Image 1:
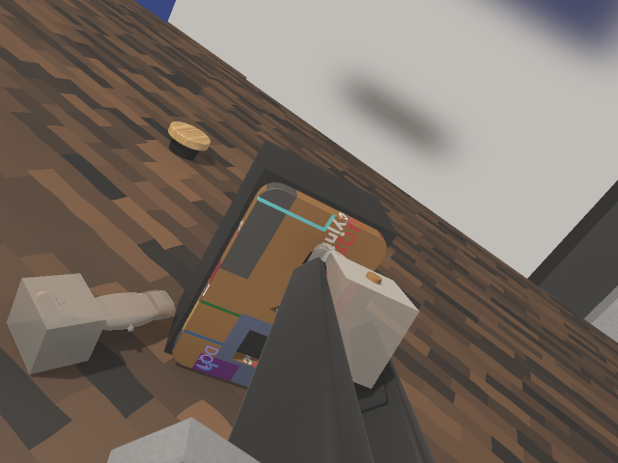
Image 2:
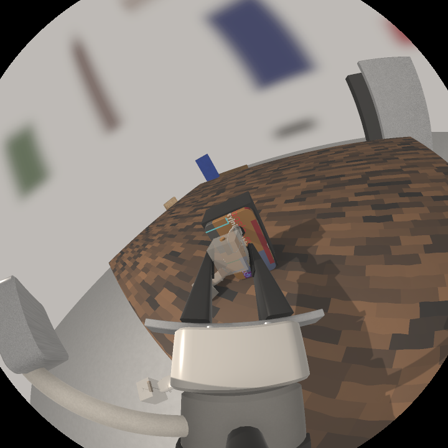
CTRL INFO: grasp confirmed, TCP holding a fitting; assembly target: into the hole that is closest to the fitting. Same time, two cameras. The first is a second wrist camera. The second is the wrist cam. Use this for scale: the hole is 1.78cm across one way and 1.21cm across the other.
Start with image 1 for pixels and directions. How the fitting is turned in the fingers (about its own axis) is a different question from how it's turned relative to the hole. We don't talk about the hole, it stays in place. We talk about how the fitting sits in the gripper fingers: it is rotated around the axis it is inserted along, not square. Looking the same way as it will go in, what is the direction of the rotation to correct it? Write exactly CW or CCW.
CW
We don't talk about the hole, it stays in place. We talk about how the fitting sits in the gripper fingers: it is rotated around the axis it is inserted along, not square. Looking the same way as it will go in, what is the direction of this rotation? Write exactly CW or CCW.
CCW
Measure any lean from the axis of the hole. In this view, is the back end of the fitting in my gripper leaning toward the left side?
No
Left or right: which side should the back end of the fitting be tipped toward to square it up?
Left
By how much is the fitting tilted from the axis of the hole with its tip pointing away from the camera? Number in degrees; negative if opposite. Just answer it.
10.6
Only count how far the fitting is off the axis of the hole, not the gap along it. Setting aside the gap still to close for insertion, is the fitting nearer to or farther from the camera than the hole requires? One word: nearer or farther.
nearer
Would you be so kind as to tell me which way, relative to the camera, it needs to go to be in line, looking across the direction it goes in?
Away from the camera
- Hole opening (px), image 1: x=316, y=266
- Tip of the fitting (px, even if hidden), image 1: x=320, y=258
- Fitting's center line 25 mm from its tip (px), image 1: x=331, y=281
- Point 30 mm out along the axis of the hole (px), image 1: x=323, y=308
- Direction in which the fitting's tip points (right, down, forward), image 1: [-0.15, -0.29, 0.95]
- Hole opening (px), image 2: x=239, y=232
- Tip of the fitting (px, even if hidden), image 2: x=237, y=230
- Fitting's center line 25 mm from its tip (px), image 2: x=234, y=239
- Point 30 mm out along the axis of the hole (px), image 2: x=239, y=247
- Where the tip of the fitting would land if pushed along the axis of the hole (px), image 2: x=237, y=229
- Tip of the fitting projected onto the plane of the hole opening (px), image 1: x=320, y=256
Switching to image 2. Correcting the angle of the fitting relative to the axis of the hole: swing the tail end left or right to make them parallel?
Right
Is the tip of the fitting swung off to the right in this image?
Yes.
